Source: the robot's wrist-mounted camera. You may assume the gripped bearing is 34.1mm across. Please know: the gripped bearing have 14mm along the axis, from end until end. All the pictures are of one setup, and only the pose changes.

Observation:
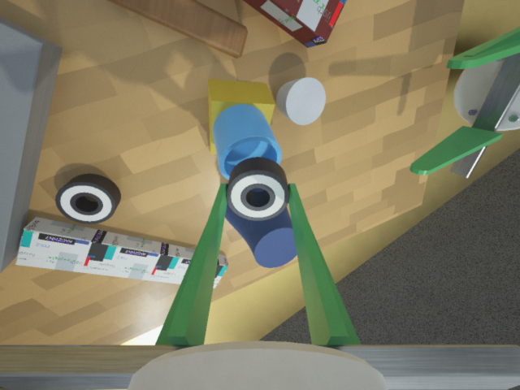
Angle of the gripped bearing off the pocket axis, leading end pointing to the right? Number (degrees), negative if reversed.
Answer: +10

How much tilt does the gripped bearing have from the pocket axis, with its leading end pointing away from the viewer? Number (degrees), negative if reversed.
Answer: +19

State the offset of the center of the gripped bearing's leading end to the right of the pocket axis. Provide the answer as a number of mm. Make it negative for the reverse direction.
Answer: 0.0
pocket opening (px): x=251, y=162
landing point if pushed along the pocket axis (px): x=251, y=162
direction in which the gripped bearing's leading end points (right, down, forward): [0.00, -0.58, 0.81]

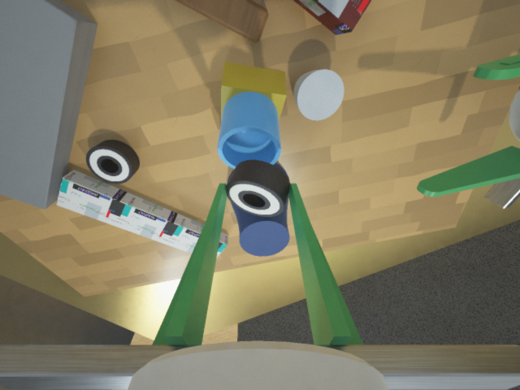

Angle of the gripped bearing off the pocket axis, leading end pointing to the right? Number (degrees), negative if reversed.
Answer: +17

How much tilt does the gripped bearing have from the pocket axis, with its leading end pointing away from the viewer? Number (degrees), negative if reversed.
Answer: 0

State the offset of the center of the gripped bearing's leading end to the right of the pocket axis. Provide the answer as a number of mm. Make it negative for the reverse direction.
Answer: +7.7
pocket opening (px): x=249, y=152
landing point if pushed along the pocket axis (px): x=261, y=151
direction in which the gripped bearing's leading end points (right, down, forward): [0.30, -0.79, 0.53]

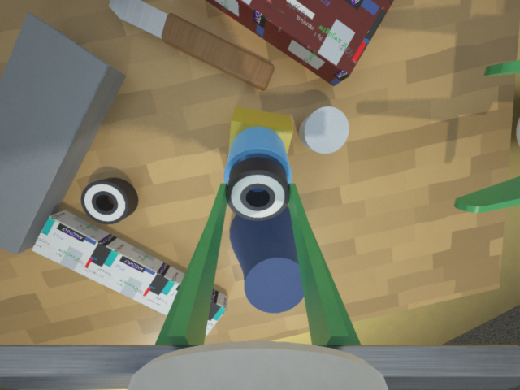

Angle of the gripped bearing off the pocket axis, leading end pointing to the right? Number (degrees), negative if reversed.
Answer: 0

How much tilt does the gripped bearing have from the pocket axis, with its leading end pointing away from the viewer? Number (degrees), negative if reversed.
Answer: 0

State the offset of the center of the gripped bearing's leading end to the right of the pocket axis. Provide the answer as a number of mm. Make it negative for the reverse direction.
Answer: 0.0
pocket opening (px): x=257, y=179
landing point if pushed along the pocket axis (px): x=257, y=179
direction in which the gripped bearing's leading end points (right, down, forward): [0.00, -0.58, 0.81]
